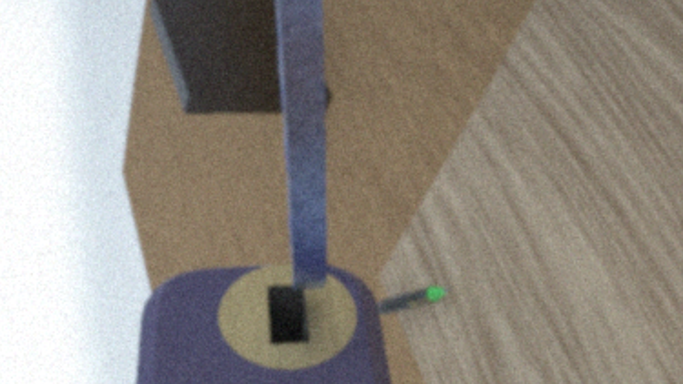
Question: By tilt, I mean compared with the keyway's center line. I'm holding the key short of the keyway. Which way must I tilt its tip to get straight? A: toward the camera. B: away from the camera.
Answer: B
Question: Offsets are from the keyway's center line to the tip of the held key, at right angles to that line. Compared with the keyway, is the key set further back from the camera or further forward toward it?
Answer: Further back
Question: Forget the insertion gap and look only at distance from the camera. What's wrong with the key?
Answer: Too far from the camera.
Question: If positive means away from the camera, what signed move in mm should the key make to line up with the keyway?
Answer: -2.4 mm
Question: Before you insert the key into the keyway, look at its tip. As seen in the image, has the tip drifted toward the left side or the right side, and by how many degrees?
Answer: The right side, 2 degrees
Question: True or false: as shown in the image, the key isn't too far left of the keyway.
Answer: True
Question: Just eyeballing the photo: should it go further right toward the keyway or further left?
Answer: It should go further left.
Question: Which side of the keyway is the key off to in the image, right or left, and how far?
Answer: Right, 1.8 mm
